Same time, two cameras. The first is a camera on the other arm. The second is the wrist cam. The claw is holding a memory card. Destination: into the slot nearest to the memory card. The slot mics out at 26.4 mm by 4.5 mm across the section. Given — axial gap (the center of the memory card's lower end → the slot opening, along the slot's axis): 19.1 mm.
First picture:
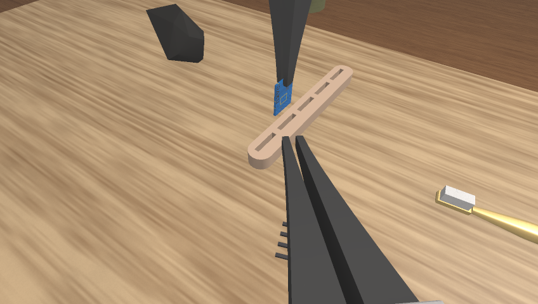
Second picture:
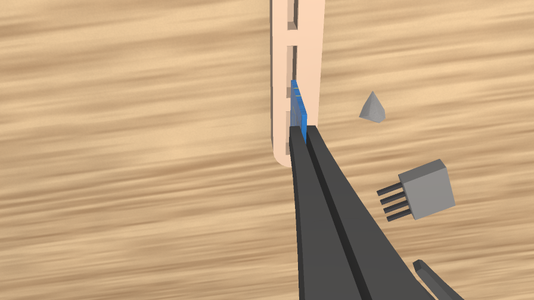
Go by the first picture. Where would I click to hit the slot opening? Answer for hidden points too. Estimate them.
(286, 121)
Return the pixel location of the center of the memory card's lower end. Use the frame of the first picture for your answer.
(282, 108)
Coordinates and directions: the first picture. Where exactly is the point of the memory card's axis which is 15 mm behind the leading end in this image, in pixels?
(283, 95)
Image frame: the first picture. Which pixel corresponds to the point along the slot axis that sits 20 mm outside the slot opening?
(288, 105)
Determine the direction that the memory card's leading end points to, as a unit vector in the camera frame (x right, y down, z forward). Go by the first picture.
[-0.02, 0.66, 0.75]
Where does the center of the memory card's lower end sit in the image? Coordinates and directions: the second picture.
(292, 104)
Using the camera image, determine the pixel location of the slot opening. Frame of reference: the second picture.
(291, 73)
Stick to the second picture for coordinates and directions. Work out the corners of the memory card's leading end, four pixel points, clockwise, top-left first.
(290, 79), (295, 79), (294, 127), (289, 127)
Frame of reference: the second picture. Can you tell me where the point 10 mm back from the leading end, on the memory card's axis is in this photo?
(295, 115)
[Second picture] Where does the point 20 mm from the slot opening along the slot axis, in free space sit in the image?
(297, 91)
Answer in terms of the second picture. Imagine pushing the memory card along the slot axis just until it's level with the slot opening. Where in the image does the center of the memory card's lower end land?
(287, 86)
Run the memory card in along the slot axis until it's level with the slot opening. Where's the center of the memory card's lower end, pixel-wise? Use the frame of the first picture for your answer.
(281, 124)
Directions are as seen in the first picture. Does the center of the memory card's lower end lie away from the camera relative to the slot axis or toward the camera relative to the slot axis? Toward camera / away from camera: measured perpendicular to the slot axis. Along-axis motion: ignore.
toward
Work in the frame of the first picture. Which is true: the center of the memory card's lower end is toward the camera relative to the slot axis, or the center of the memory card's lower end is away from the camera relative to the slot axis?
toward
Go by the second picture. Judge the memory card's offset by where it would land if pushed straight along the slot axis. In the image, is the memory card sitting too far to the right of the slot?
No
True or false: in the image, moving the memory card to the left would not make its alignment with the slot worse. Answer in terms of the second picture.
False
